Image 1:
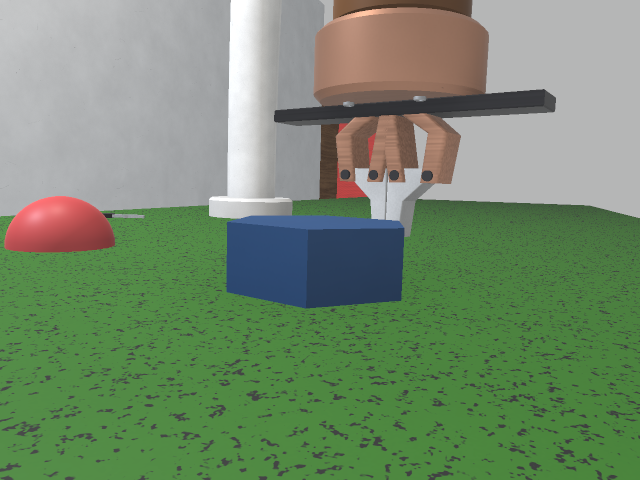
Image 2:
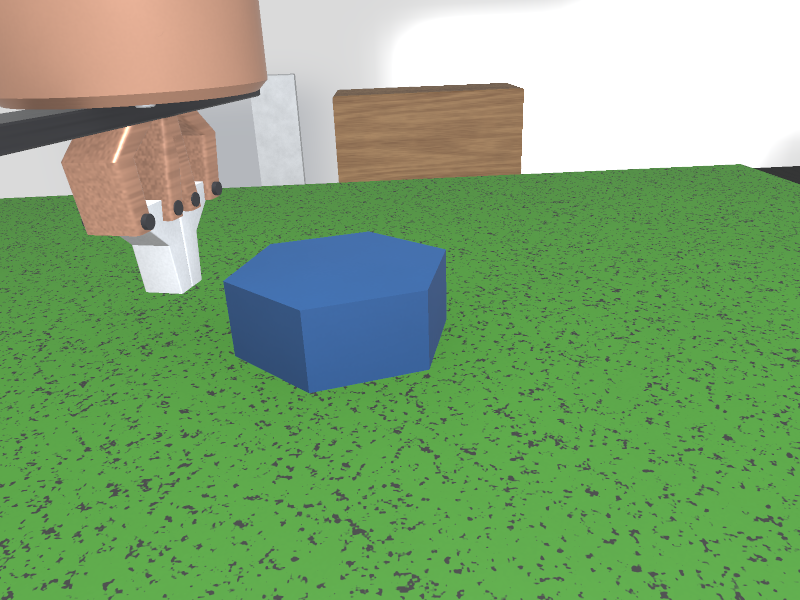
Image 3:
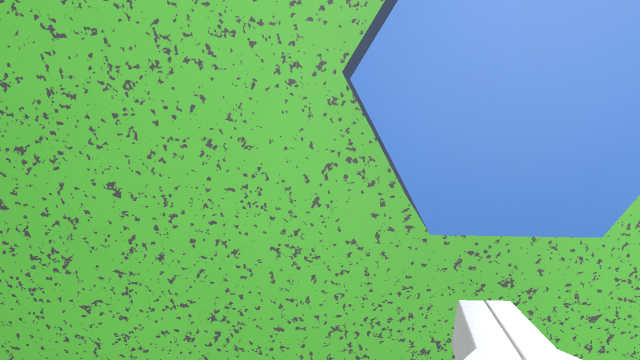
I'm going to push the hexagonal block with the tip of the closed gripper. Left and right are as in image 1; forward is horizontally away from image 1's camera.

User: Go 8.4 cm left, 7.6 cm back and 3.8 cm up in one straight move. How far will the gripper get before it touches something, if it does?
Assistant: About 2.2 cm
